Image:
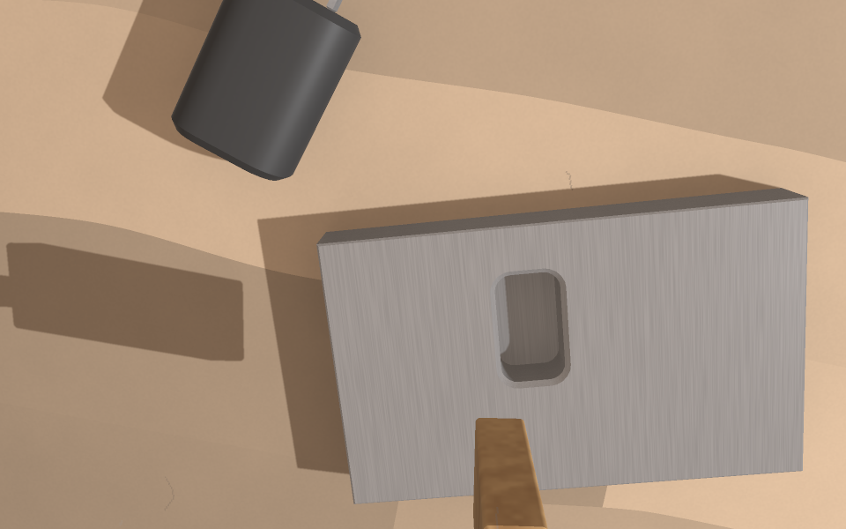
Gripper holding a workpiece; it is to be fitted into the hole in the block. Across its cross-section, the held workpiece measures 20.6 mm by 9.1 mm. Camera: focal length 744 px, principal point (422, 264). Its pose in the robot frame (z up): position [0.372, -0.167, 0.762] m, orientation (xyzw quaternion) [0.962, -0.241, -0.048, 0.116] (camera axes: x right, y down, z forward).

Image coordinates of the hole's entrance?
(530, 329)
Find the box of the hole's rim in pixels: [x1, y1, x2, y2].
[493, 272, 566, 385]
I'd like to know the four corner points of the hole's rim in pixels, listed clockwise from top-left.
(493, 278), (559, 272), (566, 379), (502, 385)
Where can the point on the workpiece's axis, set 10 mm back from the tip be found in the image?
(501, 495)
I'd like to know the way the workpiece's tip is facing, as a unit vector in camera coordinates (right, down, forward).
[0.04, -0.22, 0.98]
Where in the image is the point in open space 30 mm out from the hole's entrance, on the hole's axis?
(546, 380)
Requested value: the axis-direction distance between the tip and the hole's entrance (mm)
39.4
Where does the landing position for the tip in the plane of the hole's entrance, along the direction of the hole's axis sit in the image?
(488, 384)
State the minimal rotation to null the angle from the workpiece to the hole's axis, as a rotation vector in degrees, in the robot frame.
[2, -1, 0]
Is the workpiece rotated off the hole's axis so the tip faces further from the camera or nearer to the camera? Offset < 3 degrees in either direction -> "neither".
neither
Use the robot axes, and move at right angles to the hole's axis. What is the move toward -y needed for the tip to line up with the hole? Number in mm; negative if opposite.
-7.6
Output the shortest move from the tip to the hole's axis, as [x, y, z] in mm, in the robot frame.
[15.1, 7.6, 0.0]
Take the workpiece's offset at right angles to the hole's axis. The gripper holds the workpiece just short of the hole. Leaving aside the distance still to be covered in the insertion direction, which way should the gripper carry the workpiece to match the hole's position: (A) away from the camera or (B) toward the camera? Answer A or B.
B
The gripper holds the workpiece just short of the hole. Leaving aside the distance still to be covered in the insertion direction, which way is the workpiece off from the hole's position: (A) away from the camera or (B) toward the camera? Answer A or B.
A
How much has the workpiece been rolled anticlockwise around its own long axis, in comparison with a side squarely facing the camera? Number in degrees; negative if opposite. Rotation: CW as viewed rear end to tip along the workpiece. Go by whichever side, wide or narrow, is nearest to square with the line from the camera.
-8
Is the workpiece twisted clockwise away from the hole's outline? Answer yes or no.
Yes
